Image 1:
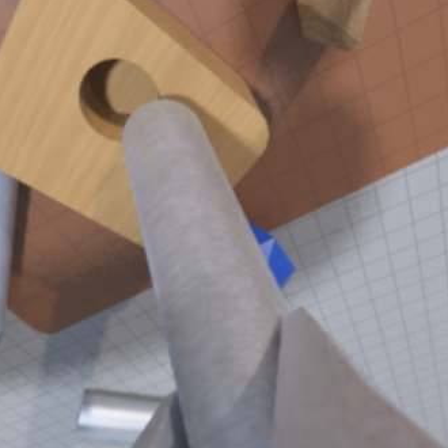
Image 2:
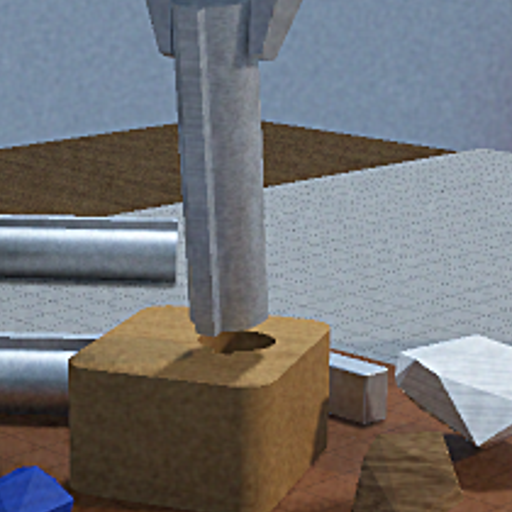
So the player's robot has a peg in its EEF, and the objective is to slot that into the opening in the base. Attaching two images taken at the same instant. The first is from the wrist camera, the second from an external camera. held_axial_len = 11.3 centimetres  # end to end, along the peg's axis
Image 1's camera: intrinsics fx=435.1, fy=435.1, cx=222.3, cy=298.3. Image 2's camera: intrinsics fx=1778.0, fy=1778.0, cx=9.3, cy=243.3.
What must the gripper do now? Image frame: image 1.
Swing the peg's rear end 8.8° left and 5.4° towards the camera, pivoting on its tip. Turn it 8.0° counterclockwise, as seen from its rear end. Shift the peg 14.7 mm left and 6.1 mm towards the camera. Then slide it straight in.
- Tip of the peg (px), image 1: (163, 140)
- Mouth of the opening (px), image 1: (120, 102)
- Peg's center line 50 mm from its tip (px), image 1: (196, 235)
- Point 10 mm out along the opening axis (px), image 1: (118, 113)
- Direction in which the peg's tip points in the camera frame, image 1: [-0.26, -0.73, 0.63]
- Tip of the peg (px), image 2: (229, 314)
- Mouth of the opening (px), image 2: (236, 340)
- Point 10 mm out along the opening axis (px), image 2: (237, 313)
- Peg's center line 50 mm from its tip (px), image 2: (222, 179)
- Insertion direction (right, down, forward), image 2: [0.01, 0.97, 0.22]
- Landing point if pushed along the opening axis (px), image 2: (228, 352)
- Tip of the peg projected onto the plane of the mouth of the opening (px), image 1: (162, 125)
